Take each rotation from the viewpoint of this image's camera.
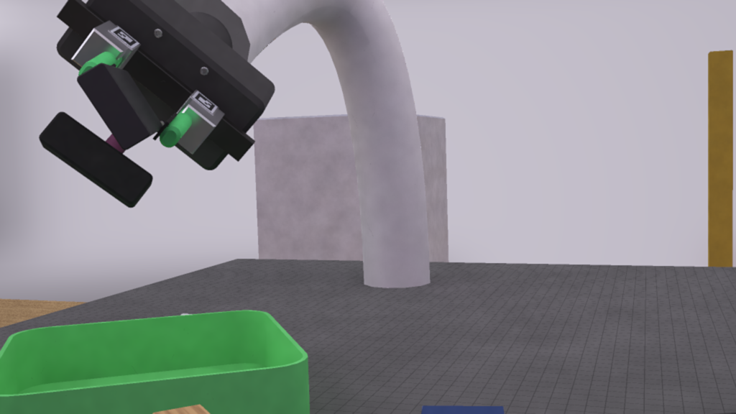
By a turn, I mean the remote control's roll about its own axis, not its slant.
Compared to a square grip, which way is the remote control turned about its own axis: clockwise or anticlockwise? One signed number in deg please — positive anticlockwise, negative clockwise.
-19
